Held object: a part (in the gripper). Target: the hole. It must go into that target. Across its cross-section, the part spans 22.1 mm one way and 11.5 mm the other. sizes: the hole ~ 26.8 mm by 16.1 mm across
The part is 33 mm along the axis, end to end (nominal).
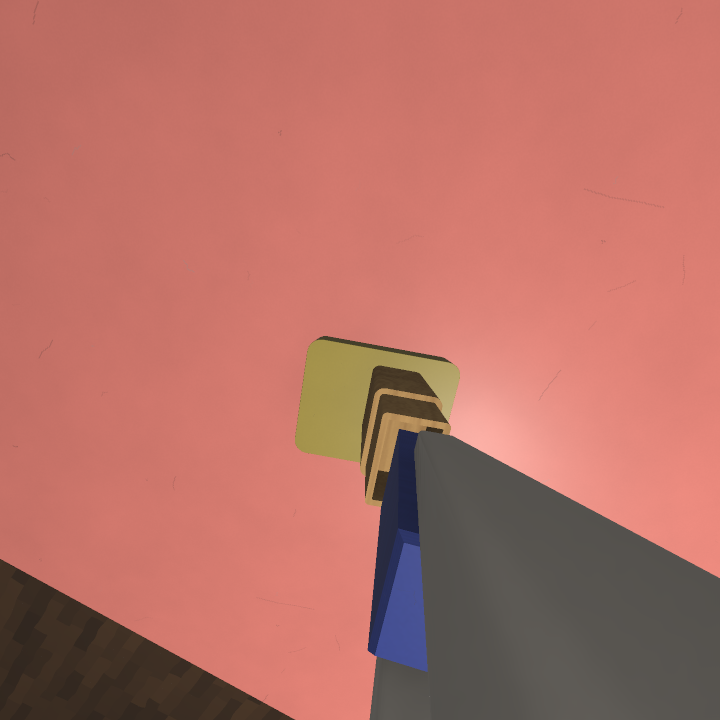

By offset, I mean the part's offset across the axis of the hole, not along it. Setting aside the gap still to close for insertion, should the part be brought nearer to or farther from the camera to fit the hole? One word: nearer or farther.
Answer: farther
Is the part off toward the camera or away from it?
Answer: toward
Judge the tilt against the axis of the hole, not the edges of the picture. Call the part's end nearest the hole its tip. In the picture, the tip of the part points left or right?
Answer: right
